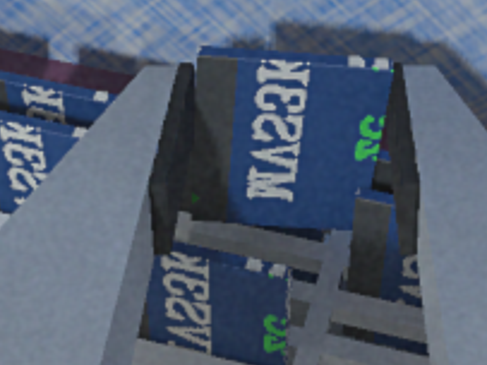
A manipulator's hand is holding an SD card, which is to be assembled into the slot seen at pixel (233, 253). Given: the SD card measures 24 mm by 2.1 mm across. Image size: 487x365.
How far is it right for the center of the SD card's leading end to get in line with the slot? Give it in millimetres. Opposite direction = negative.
-6.2
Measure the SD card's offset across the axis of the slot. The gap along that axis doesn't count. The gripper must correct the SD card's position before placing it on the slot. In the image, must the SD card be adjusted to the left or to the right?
To the left
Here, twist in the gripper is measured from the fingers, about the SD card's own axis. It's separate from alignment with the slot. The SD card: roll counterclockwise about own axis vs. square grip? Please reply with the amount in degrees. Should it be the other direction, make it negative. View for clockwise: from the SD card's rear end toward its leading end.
0.0
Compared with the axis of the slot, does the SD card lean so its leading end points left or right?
left
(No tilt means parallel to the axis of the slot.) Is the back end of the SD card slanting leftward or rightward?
It slants rightward.
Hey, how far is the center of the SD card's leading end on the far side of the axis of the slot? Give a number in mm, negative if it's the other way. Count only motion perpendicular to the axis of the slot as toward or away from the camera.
-1.8
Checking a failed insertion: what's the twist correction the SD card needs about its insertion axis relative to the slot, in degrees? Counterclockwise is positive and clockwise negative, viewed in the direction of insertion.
-13.5°
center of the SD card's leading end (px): (276, 221)
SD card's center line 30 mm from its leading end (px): (294, 68)
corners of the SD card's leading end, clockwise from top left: (191, 209), (361, 220), (361, 232), (190, 221)
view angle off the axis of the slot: 37.2°
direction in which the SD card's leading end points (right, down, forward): [-0.10, 0.75, 0.65]
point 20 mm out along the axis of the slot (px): (232, 161)
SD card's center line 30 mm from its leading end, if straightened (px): (281, 66)
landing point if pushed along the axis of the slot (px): (275, 263)
